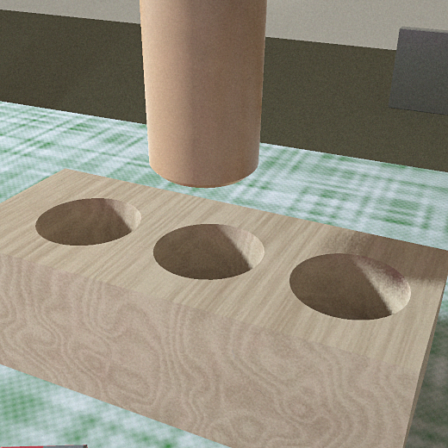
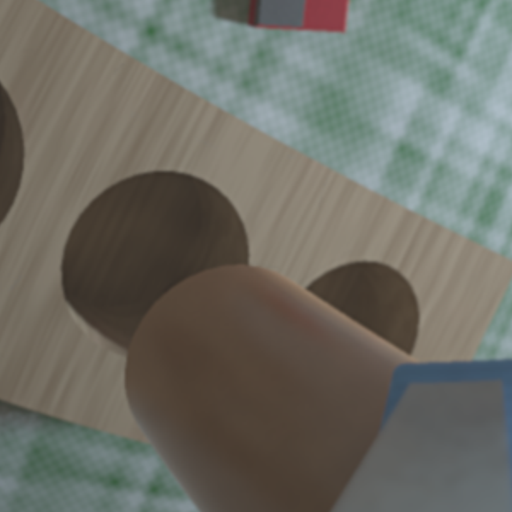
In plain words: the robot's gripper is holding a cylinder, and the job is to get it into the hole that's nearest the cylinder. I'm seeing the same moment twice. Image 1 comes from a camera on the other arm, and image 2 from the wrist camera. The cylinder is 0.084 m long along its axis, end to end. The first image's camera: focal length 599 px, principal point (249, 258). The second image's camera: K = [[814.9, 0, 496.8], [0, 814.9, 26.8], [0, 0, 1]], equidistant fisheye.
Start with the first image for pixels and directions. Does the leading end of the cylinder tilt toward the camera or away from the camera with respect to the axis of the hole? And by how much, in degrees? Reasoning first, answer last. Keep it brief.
If it were straight, the cylinder would be seen about 68° from end-on
It's seen about 64° from end-on
Its back end leans 68 - 64 = 4° toward the camera, so its leading end points away from the camera
=> 4° away

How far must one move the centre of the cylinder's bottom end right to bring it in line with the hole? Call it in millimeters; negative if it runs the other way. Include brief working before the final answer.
Leading end at (204, 165), hole at (209, 249)
Gap along the axis ≈ 19.2 mm
Pushed straight in, it lands at (205, 241)
Its miss has a component of 3.6 px left
Scale that way ≈ 4.27 px/mm
Offset = 3.6 / 4.27 = 0.8 mm
=> 0.8

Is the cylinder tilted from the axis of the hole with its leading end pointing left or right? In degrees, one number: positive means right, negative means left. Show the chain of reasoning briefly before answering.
Leading end at (204, 165)
30 mm back along its center line: (203, 23)
If it were straight, that would be at (202, 21)
The difference has a component of 1.6 px right
At about 5.17 px/mm, that's 1.6 / 5.17 = 0.3 mm
Its back end leans asin(0.3 / 30) = 1° that way, so its leading end points left
=> -1

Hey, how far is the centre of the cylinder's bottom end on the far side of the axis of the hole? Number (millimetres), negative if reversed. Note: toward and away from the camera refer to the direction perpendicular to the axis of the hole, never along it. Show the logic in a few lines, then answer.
The first image: leading end at (204, 165), hole at (209, 249)
The second image: leading end at (225, 364), hole at (158, 268)
Let g be the gap along the axis, d the offset away from the first image's camera, and s the offset to the right in the first image
s ≈ -0.8 mm
In the first image it looks 18.5 mm out along the axis: 0.86 g + 0.5 d = 18.5
In the second image it looks -1.8 mm across the axis (right is positive): -0.63 d - 0.78 s = -1.8
Solving: g = 19.3 mm, d = 3.8 mm
=> 3.8
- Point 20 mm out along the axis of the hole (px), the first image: (208, 169)
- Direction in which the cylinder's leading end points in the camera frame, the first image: [-0.04, 0.83, 0.56]
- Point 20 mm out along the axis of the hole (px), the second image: (221, 336)
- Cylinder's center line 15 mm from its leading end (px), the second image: (289, 425)
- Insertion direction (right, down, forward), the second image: [-0.66, -0.12, 0.74]
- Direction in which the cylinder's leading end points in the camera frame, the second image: [-0.66, -0.06, 0.75]
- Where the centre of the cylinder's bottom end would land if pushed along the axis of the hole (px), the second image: (165, 296)
